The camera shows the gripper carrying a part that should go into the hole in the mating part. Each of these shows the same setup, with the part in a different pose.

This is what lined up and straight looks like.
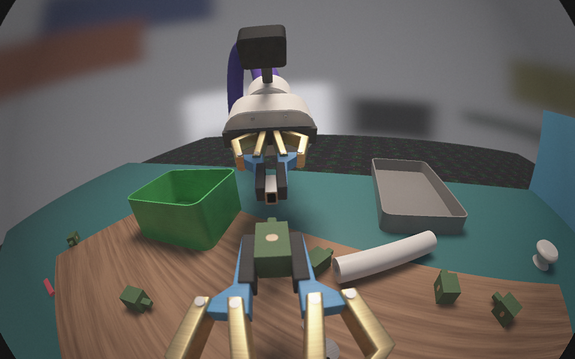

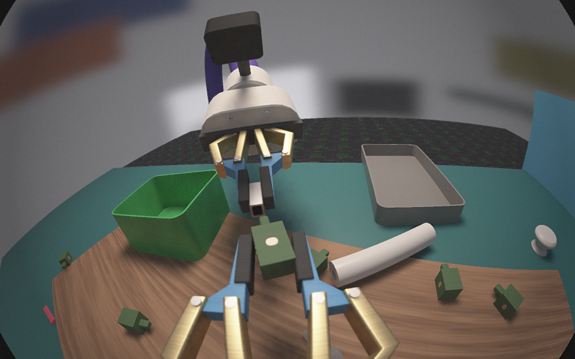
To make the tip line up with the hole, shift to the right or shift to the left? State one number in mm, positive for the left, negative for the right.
3.2

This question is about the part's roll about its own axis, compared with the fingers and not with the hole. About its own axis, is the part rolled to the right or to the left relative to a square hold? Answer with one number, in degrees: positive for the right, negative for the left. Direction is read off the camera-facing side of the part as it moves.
1

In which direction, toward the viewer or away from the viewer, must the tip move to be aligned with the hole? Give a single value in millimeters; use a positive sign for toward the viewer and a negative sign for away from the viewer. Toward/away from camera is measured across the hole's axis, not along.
-1.2
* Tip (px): (263, 219)
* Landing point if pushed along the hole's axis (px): (262, 209)
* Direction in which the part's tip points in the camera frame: [-0.29, -0.61, 0.74]

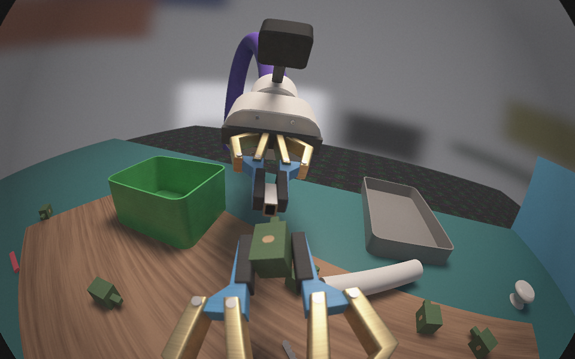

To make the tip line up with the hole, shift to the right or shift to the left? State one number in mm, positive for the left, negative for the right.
3.6

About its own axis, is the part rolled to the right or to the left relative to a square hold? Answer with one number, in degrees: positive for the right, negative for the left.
-11

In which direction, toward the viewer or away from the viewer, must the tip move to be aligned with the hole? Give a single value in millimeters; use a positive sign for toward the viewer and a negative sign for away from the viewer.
0.5
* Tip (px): (276, 220)
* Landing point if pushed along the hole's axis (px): (275, 210)
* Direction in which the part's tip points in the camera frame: [0.03, -0.55, 0.83]

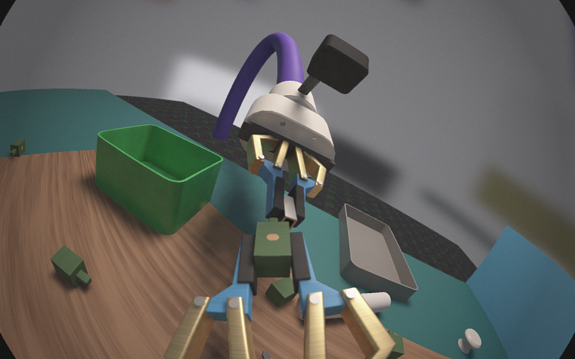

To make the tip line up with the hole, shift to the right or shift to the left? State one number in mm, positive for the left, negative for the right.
-8.5

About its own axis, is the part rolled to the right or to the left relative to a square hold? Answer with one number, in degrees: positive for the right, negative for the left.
2

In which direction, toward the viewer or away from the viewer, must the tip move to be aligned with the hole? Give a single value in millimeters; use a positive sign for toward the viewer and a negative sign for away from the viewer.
-4.6
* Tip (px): (273, 221)
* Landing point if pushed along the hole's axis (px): (273, 219)
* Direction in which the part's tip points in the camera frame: [-0.05, -0.49, 0.87]

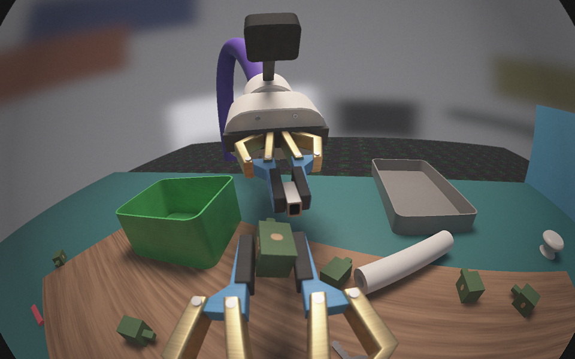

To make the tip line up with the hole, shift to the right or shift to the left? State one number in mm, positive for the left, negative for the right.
-16.3

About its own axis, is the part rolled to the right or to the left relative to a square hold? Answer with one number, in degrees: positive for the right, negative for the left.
15

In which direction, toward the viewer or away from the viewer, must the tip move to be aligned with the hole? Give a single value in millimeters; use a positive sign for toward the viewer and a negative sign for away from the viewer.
5.2
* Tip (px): (269, 221)
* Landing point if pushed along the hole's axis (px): (269, 221)
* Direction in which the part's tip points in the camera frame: [-0.15, -0.48, 0.86]

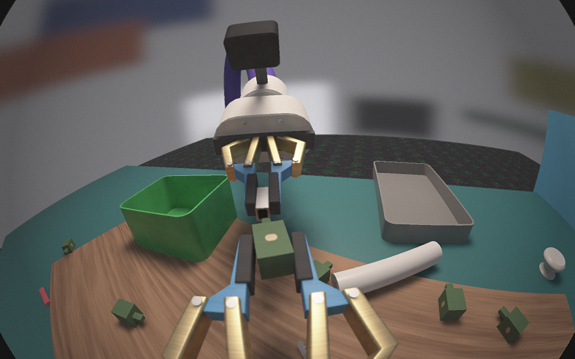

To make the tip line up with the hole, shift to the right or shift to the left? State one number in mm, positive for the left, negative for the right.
2.0

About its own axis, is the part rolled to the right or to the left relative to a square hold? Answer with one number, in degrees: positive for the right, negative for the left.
0

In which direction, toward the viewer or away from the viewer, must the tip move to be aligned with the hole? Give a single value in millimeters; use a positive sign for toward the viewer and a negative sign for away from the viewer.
-0.3
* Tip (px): (265, 221)
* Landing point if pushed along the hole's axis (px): (265, 214)
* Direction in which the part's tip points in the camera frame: [-0.23, -0.48, 0.84]

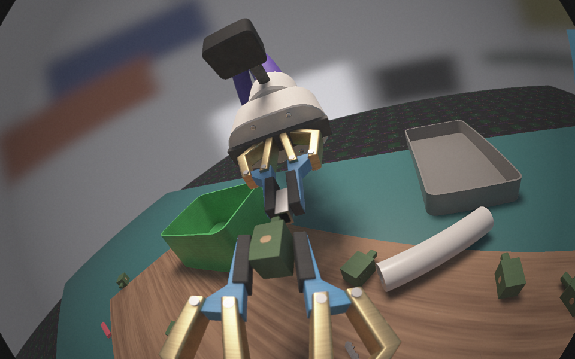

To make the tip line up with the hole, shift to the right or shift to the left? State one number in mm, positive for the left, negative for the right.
-4.1

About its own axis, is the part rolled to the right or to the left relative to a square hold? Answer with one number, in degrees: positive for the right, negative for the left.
-21

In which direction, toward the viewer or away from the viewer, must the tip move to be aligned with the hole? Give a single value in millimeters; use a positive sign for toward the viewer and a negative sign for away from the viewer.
1.4
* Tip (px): (277, 220)
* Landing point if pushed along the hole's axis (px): (277, 220)
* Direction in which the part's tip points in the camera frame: [0.07, -0.54, 0.84]

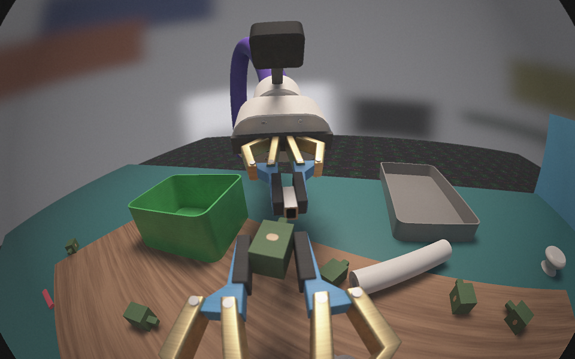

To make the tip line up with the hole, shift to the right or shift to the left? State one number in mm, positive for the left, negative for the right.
-5.1

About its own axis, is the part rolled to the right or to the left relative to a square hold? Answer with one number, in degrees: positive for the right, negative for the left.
0

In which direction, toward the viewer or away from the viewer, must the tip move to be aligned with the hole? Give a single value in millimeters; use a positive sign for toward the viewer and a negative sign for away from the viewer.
-1.2
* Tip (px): (283, 221)
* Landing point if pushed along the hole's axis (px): (283, 213)
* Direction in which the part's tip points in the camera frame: [0.23, -0.49, 0.84]
